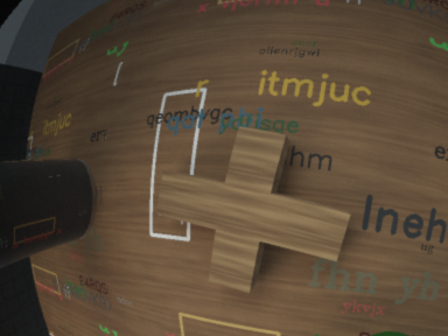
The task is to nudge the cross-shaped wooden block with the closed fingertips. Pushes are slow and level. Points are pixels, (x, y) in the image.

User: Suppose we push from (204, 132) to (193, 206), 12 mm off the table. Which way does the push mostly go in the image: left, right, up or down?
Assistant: down

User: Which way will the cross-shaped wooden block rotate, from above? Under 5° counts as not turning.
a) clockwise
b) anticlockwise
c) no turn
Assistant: b
